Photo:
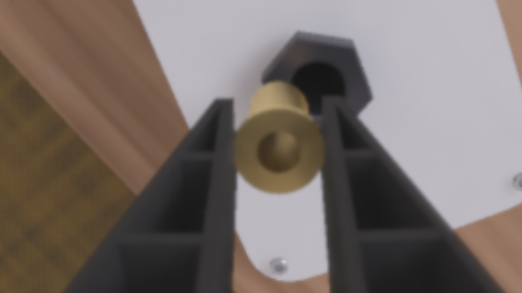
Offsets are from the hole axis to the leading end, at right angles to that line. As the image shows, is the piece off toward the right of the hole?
No
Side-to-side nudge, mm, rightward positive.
7.4 mm
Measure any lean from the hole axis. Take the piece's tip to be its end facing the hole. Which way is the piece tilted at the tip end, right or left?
Left
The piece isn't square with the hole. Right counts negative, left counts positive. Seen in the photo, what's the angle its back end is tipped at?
-2.0°
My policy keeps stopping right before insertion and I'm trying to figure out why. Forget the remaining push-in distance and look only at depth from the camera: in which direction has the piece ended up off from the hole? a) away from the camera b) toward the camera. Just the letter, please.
a
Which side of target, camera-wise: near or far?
Far.
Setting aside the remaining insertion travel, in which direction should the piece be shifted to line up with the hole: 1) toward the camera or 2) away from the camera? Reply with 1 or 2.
1
